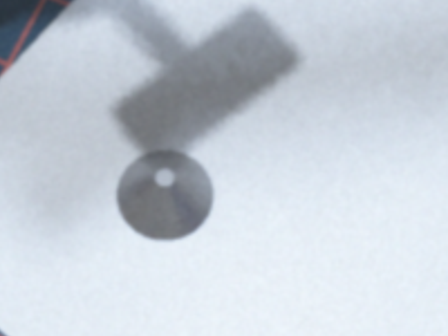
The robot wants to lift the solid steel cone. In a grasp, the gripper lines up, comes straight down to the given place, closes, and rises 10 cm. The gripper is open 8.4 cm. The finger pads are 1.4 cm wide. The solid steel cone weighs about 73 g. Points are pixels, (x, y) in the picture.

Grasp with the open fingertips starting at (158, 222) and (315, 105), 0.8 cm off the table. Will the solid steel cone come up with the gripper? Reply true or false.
false
